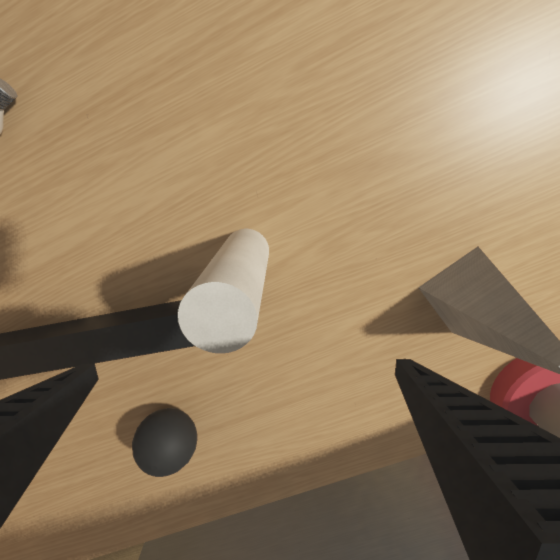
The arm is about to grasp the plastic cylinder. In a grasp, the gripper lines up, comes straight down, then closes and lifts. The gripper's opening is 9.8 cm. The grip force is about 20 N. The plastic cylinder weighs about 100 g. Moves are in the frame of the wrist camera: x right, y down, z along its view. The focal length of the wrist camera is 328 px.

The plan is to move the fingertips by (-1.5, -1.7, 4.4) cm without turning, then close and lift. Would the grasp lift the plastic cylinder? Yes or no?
Yes
